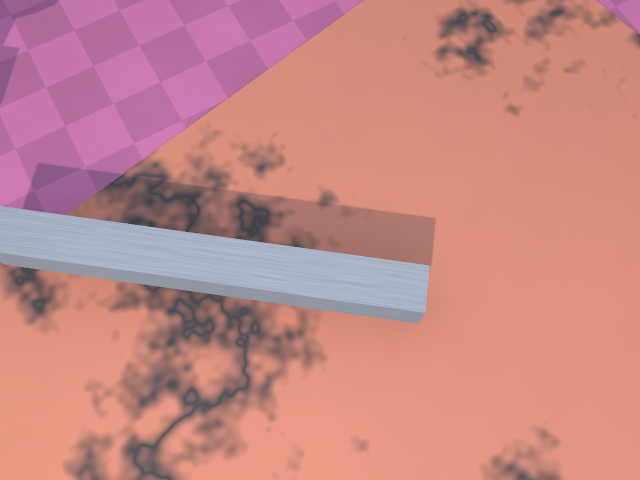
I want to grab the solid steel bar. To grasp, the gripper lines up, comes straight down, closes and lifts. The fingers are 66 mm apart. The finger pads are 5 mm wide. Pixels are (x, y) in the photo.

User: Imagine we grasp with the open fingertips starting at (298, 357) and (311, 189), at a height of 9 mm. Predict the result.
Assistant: It's held firmly, and lifts cleanly.
